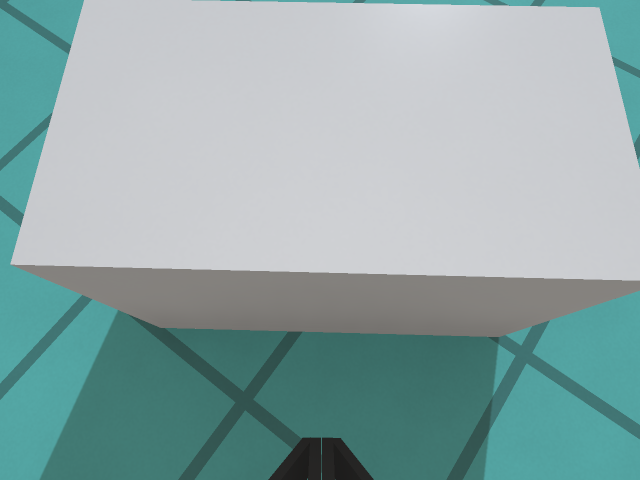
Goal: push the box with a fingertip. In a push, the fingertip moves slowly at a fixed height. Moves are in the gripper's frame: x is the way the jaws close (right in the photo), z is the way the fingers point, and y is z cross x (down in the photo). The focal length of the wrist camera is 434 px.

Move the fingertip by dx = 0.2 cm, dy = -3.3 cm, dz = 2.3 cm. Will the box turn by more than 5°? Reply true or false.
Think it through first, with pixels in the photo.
The push goes from (321, 452) to (329, 266).
In the photo, it goes mostly up.
The center of mass is at (333, 201). Projected to the push's height, it's at (331, 226).
The push's line passes through the center of mass.
Pushing up, through the center of mass, slides it with almost no turn.
Answer: false
